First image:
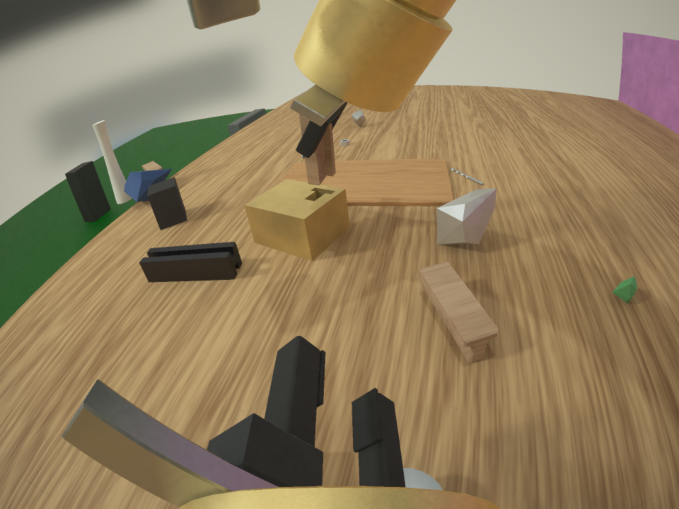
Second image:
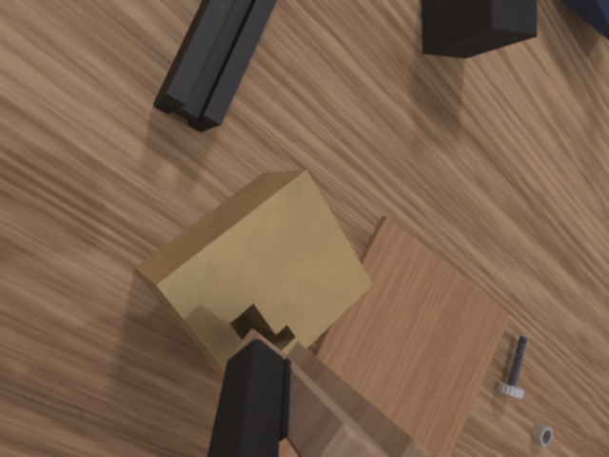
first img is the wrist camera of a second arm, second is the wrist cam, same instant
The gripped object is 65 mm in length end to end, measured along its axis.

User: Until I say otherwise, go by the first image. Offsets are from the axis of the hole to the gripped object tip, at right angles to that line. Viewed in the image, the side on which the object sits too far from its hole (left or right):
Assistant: Right

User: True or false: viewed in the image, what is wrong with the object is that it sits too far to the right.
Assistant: True

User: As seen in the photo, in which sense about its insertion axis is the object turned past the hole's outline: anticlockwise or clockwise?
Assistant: anticlockwise

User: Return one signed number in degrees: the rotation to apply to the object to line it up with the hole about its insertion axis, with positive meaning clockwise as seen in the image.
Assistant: 14

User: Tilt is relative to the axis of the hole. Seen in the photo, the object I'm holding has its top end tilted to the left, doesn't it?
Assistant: No

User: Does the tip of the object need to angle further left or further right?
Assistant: Further right

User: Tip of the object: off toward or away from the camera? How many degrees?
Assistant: Away, 8°

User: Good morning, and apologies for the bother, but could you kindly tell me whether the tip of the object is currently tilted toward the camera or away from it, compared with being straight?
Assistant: Away

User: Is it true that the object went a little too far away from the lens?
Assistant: No
